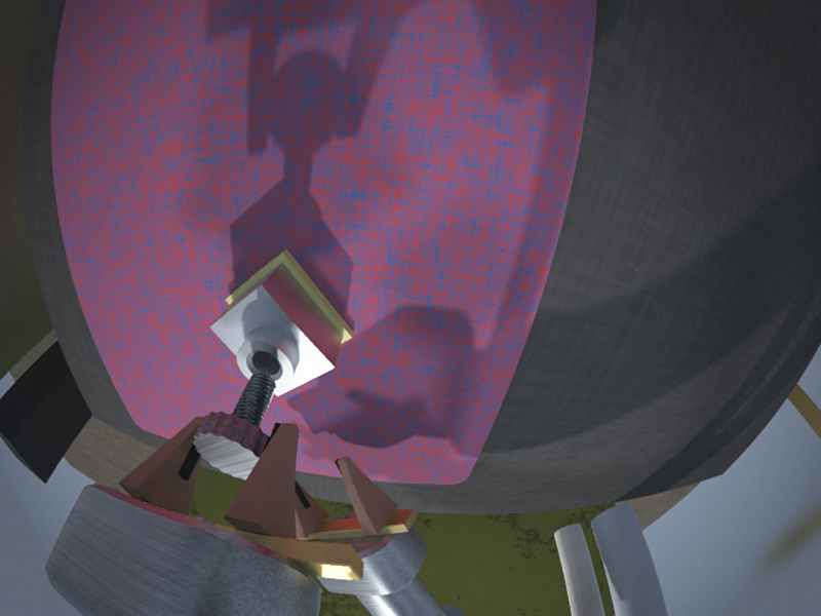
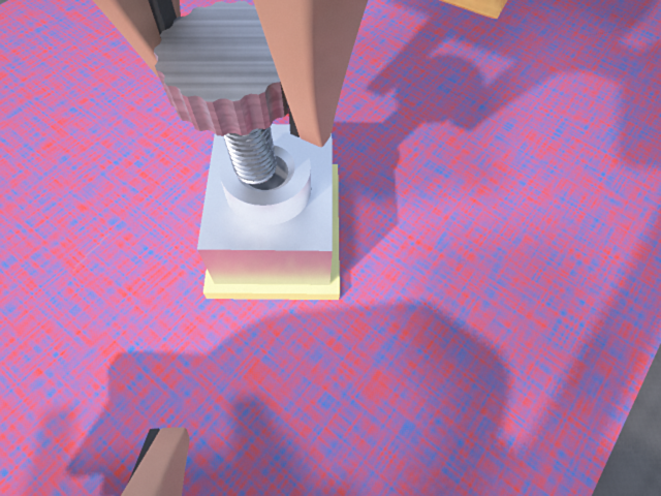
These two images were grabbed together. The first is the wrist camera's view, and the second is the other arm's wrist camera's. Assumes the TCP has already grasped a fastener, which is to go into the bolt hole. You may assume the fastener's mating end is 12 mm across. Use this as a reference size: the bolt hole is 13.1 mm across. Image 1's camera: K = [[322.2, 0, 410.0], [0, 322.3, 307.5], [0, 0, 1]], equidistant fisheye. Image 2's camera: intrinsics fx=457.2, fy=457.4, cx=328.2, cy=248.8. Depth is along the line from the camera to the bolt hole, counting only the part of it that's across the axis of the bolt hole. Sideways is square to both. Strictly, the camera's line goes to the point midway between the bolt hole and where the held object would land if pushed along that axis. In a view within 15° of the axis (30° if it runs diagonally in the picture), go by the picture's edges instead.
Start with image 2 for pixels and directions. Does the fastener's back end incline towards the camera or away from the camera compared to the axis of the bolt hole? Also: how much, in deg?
1° towards
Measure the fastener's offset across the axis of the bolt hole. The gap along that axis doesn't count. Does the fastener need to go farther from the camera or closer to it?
Farther from the camera, by 3.4 mm.
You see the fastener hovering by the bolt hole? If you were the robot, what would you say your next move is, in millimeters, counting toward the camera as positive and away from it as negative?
-3.4 mm
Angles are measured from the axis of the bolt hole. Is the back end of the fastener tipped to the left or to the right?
left
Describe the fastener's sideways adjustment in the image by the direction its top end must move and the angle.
Right, 2°
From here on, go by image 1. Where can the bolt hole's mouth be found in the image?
[264, 366]
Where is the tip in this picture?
[263, 381]
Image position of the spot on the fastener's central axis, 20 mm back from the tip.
[247, 417]
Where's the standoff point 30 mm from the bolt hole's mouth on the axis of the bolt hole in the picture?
[237, 418]
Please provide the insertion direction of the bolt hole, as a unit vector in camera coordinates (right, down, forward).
[-0.01, -0.49, 0.87]
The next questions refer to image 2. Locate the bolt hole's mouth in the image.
[265, 167]
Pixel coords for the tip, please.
[255, 167]
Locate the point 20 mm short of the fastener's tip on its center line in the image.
[243, 115]
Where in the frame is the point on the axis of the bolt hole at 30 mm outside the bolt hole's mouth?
[252, 86]
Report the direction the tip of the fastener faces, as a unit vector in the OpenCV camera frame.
[0.00, 0.45, 0.89]
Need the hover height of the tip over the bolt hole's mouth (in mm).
4.9
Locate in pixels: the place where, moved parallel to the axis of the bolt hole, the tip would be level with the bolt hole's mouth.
[257, 178]
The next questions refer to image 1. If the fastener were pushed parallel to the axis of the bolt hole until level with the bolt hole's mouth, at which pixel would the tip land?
[267, 374]
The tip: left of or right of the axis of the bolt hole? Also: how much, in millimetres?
2.8 mm right
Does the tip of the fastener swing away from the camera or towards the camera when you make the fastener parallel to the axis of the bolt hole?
Away
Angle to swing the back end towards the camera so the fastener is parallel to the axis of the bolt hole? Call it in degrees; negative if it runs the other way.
2
